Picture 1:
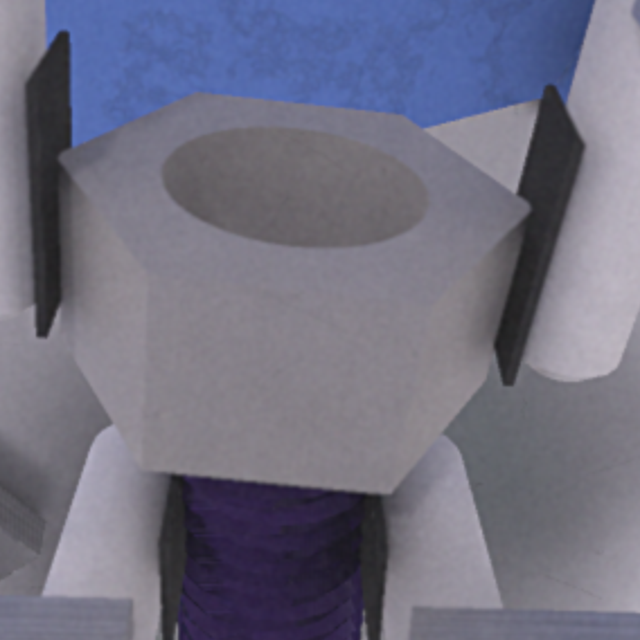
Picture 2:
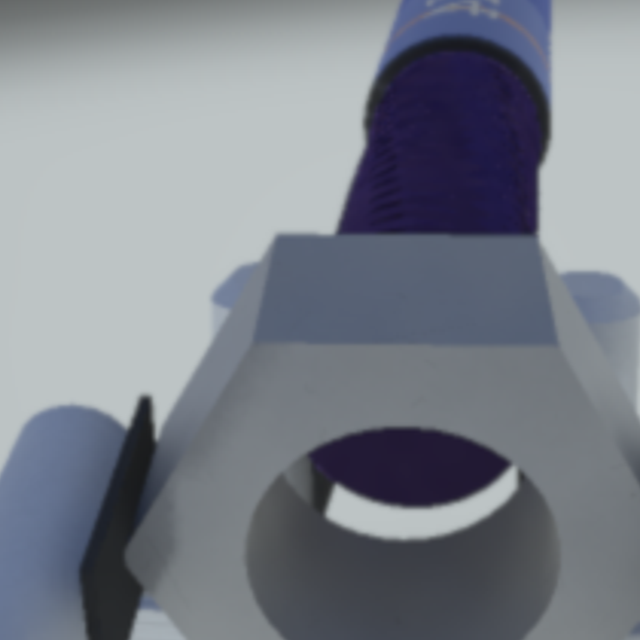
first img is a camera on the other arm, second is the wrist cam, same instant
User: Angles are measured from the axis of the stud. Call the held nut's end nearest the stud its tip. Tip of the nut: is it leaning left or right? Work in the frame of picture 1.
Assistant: Left.
